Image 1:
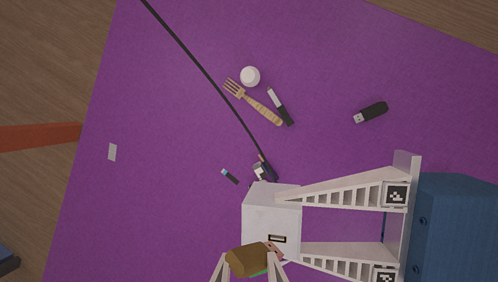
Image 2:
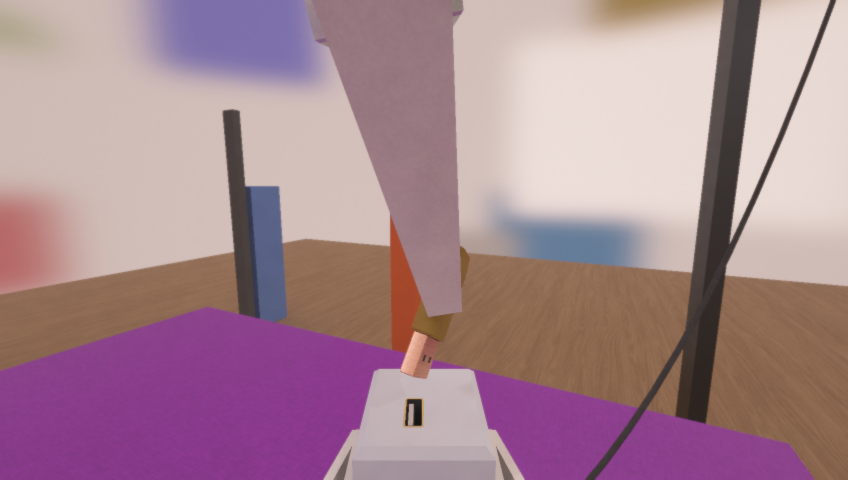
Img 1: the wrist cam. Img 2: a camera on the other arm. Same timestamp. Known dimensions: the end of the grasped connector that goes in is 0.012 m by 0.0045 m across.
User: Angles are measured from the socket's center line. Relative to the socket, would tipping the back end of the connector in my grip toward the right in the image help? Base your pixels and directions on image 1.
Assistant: Yes

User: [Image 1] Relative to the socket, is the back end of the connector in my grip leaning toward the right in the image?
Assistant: No

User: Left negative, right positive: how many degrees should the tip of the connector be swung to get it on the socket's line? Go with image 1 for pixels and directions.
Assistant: -28°

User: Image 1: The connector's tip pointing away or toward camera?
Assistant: away

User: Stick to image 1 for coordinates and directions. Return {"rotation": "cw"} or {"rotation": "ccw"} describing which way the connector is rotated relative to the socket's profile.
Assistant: {"rotation": "cw"}

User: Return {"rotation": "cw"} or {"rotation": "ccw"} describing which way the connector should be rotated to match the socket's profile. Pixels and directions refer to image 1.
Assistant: {"rotation": "ccw"}
